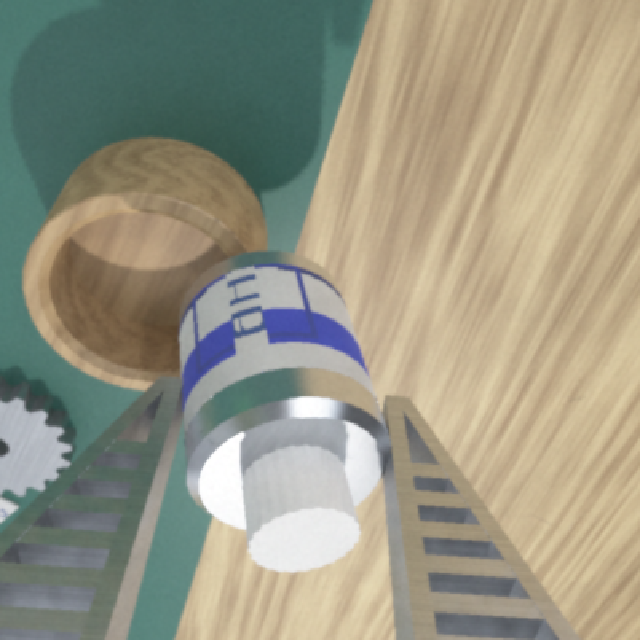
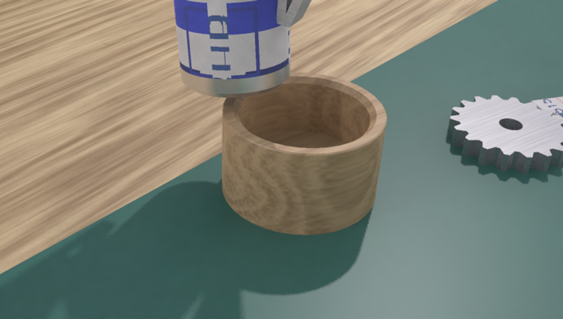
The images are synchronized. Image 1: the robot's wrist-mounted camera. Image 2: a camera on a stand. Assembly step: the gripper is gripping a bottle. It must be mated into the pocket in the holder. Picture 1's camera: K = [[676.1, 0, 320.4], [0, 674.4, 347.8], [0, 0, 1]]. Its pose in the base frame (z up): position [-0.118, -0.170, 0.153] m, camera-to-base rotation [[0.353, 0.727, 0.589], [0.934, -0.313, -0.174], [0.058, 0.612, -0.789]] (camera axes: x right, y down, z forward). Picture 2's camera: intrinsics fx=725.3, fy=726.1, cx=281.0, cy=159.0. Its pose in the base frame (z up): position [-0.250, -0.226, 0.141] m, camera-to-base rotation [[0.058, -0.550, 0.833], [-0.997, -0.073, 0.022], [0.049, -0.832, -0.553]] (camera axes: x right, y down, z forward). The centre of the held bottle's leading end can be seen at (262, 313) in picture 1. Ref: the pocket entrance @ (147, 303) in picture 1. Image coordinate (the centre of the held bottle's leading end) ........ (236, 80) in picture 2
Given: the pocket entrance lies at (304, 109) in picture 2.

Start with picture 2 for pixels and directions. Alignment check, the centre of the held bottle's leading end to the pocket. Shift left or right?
right
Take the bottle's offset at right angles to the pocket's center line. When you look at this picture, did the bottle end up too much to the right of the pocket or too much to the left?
left
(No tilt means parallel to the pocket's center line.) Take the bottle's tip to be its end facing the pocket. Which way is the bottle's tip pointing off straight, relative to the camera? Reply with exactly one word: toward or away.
toward
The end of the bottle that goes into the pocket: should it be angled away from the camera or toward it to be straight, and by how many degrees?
Away from the camera, 7.3°
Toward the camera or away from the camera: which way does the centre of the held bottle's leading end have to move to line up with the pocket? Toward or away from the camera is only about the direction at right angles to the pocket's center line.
toward
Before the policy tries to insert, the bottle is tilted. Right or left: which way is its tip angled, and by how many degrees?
Right, 4.6 degrees
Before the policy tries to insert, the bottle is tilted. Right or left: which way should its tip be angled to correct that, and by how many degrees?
Left, 4.6 degrees
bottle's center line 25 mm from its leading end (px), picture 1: (277, 396)
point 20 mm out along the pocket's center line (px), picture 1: (132, 361)
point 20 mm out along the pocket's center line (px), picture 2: (309, 50)
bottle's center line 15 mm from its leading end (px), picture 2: (233, 34)
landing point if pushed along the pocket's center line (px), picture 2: (236, 89)
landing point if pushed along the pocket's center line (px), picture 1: (262, 304)
